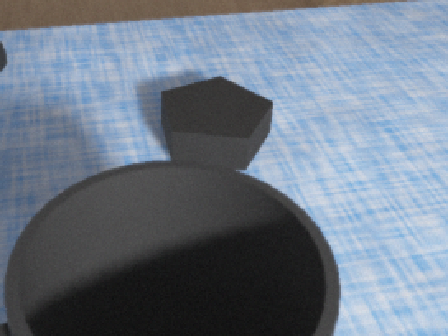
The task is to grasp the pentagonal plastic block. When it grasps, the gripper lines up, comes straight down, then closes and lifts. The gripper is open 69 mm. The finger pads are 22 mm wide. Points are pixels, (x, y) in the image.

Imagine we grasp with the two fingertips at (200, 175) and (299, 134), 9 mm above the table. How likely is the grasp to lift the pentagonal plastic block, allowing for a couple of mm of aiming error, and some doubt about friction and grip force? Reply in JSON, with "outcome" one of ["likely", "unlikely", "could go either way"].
{"outcome": "unlikely"}
